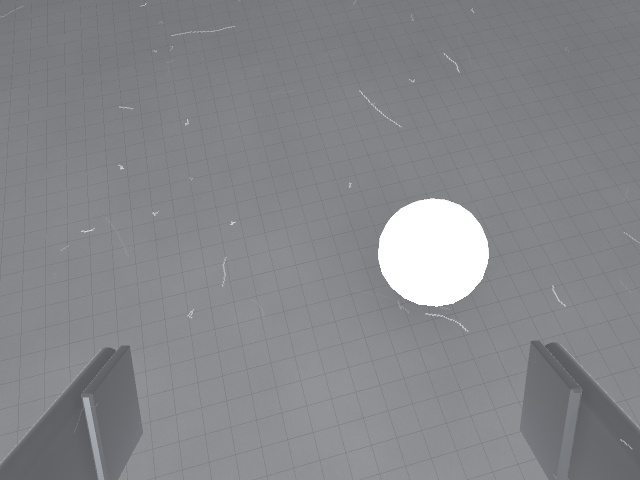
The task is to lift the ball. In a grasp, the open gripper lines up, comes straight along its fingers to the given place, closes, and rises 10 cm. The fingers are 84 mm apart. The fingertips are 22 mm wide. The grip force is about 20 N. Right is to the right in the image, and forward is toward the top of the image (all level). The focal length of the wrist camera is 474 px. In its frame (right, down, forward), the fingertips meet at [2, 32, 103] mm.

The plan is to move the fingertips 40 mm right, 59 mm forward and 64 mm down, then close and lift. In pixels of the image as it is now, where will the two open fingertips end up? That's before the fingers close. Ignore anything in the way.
[324, 265] and [538, 262]

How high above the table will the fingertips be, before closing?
15 mm

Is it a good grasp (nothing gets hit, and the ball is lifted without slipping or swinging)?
Yes
